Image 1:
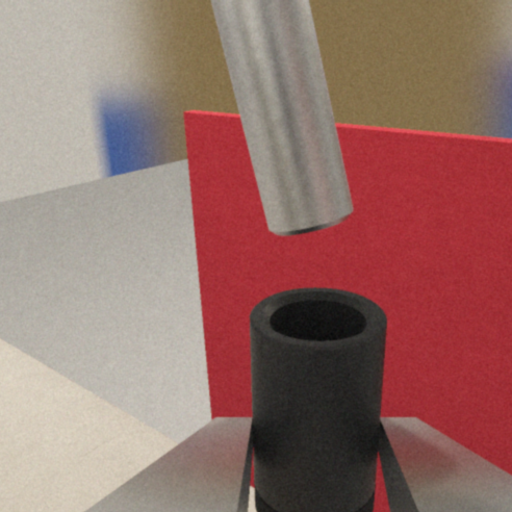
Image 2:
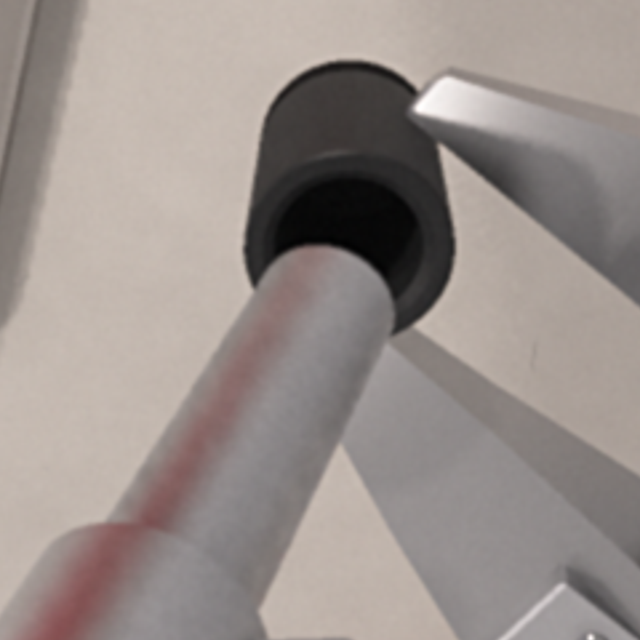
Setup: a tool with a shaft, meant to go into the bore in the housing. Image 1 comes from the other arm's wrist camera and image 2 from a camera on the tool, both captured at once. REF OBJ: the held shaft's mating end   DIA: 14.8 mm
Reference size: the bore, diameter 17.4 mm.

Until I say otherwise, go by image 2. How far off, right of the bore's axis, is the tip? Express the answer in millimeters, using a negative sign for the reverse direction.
-2.2
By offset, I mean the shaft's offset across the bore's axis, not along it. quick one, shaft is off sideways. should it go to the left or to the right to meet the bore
to the right
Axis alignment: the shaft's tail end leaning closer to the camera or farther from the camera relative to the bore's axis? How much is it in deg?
6 degrees farther
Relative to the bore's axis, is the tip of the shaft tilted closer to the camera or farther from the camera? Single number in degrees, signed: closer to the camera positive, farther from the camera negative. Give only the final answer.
6
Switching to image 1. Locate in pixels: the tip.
(312, 224)
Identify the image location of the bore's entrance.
(318, 314)
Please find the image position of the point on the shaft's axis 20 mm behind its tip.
(284, 106)
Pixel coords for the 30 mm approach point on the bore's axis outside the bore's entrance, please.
(321, 144)
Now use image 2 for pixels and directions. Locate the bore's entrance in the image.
(348, 251)
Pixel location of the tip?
(327, 303)
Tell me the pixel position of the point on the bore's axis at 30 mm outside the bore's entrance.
(349, 359)
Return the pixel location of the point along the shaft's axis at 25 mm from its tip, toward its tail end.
(259, 426)
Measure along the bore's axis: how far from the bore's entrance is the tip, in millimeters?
16.1 mm
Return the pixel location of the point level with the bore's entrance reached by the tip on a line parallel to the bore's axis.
(329, 249)
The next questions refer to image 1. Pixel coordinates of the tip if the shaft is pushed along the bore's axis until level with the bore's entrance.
(310, 309)
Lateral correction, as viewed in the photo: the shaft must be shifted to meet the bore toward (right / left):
Right
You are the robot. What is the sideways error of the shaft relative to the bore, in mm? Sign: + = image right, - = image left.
-1.3 mm
